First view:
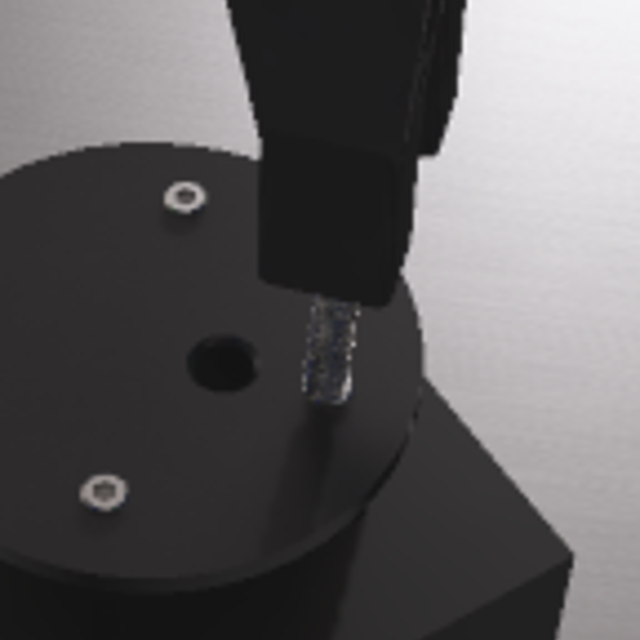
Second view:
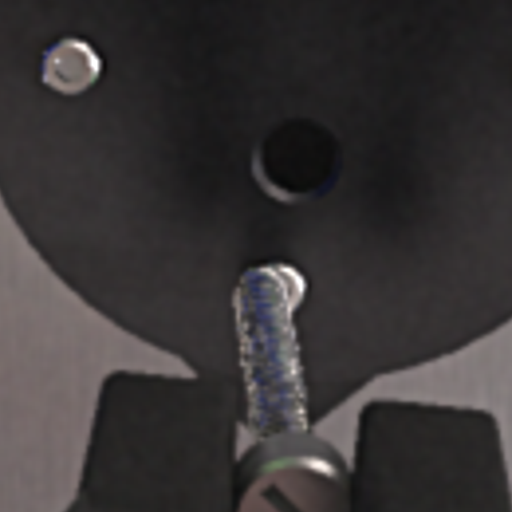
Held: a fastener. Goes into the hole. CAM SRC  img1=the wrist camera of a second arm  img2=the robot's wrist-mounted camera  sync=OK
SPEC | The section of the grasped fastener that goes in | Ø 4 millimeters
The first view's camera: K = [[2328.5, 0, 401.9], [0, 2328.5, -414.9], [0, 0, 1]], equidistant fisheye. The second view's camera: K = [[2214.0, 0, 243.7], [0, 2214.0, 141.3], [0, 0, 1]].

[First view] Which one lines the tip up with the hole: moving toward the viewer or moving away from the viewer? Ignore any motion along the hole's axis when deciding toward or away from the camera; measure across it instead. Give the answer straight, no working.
Away
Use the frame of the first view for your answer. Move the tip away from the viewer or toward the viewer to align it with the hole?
Away
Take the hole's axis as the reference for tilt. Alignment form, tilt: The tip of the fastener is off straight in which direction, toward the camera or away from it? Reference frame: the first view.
The tip is off straight by 5° toward the camera.
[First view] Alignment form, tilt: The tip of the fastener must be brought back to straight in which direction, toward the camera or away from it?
The tip must be brought back 5° away from the camera.
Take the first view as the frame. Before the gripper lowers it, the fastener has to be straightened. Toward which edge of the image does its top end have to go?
Left
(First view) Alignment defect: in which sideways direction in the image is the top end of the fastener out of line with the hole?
Right
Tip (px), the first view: (323, 388)
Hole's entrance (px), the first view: (223, 363)
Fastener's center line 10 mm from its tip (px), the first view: (334, 314)
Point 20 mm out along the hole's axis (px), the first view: (224, 223)
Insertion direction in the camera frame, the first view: [-0.06, 0.83, 0.56]
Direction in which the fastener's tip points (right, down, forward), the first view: [-0.11, 0.86, 0.49]
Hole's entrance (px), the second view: (297, 160)
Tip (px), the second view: (259, 290)
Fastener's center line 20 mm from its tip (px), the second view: (279, 415)
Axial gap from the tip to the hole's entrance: 2.2 mm
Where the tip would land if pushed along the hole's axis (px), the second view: (260, 279)
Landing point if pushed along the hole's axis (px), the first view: (323, 403)
